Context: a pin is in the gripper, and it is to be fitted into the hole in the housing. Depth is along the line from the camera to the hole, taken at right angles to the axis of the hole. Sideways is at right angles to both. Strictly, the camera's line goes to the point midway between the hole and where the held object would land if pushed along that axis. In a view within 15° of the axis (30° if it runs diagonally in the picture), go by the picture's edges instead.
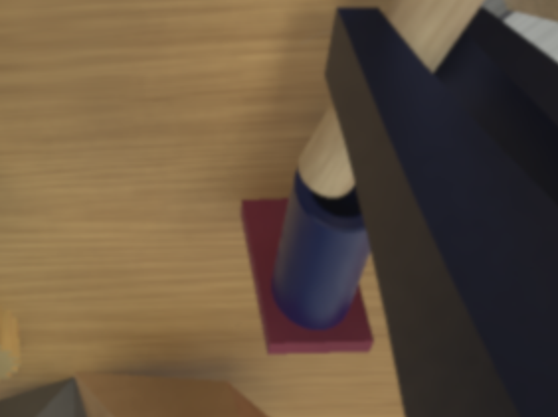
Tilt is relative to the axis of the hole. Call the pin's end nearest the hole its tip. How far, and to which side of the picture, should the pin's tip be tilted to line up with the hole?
9° to the right
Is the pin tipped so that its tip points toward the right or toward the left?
Its tip points toward the left.
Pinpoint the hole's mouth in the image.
[340, 188]
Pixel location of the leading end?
[324, 172]
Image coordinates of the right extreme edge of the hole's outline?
[369, 199]
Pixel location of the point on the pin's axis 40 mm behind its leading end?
[420, 25]
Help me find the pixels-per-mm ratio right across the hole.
7.4
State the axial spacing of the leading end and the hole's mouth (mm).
5 mm
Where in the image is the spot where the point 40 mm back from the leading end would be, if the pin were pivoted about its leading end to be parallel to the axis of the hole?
[364, 23]
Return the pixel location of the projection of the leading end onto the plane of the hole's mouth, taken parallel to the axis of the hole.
[321, 187]
